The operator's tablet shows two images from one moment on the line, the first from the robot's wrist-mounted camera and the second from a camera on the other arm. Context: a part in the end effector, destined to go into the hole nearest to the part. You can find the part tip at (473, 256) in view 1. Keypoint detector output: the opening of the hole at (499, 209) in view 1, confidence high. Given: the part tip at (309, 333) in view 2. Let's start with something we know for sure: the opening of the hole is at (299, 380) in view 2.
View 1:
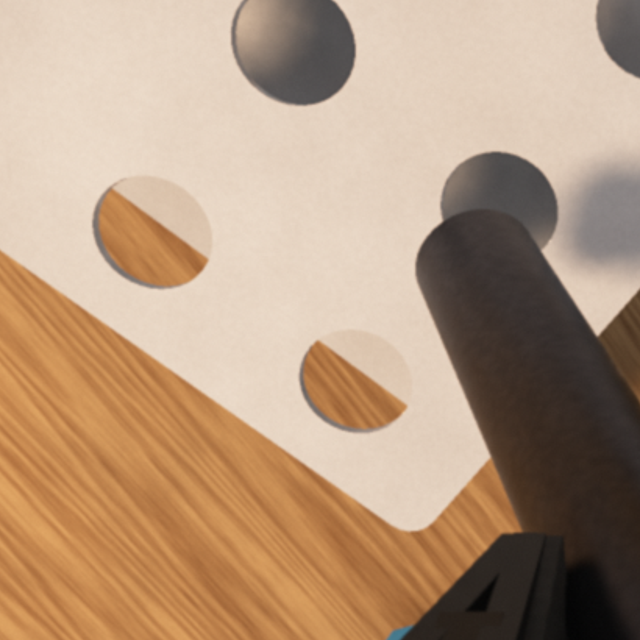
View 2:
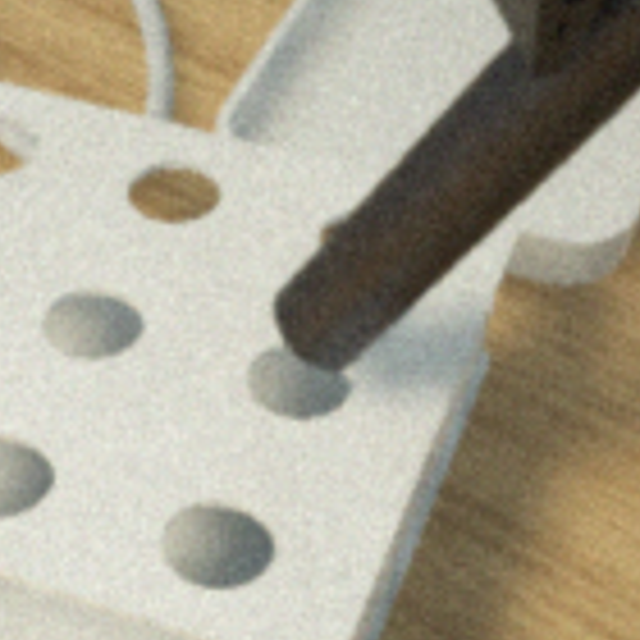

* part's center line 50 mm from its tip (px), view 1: (592, 480)
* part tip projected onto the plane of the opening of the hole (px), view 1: (495, 232)
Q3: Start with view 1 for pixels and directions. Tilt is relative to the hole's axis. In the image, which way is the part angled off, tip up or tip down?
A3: Tip up
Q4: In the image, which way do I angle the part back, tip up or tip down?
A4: Tip down
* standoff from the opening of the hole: 14 mm
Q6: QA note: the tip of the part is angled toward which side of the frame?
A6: Left
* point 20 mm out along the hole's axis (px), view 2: (308, 291)
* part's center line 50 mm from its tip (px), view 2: (519, 121)
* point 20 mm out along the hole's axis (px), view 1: (468, 240)
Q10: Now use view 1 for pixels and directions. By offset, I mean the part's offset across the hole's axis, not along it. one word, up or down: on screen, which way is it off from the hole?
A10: down
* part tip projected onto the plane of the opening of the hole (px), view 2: (302, 396)
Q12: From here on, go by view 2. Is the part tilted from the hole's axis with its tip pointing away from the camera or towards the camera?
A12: away
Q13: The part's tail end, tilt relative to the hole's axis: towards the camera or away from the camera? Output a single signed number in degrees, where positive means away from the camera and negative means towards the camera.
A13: -2
